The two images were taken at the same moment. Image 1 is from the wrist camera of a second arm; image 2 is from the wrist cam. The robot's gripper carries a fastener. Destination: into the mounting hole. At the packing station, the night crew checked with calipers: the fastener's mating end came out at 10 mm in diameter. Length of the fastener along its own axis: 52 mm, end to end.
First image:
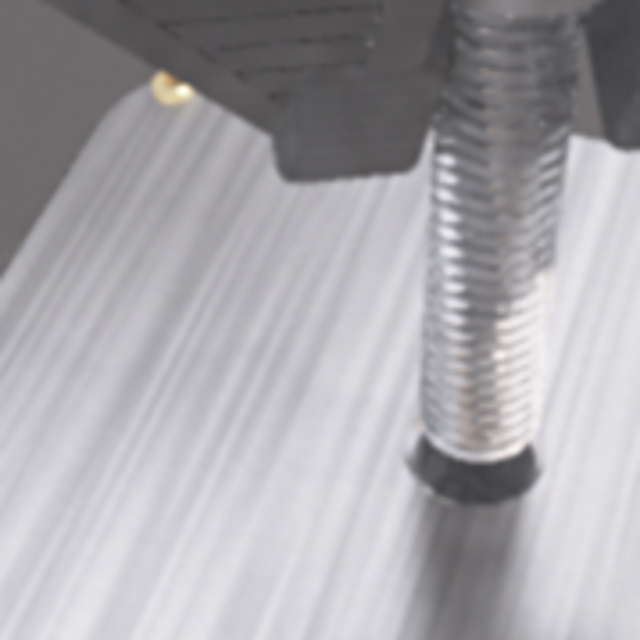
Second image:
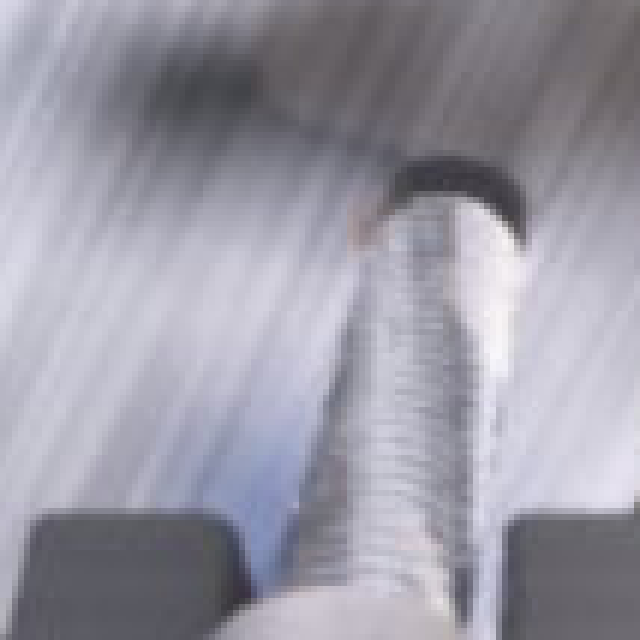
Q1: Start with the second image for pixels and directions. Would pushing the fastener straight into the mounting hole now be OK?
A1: Yes. It's lined up and straight, so guide it straight in.
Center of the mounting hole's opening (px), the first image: (474, 451)
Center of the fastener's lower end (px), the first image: (478, 417)
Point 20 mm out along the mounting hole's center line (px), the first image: (489, 275)
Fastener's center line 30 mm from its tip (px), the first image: (502, 125)
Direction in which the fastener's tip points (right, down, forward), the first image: [-0.02, 0.72, 0.69]
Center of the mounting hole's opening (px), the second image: (449, 234)
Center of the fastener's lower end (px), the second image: (443, 265)
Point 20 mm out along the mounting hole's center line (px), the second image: (414, 397)
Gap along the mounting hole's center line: 4.2 mm
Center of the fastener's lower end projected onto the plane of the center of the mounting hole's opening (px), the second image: (449, 234)
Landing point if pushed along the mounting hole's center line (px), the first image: (475, 451)
